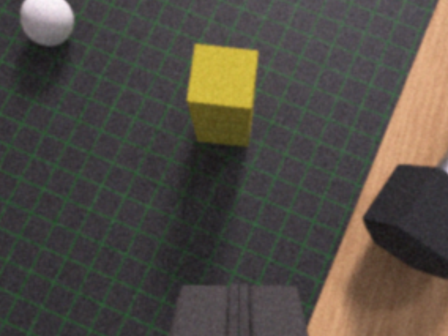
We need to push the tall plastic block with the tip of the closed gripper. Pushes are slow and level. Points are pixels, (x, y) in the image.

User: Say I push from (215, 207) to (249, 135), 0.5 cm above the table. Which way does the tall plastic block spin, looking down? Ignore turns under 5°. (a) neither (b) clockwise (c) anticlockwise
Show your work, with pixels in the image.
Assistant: In the image, it goes mostly up.
The center of mass is at (224, 100). Projected to the push's height, it's at (225, 117).
The push's line passes right of the center of mass.
Pushing up, right of the center of mass, turns it counterclockwise.
Answer: c
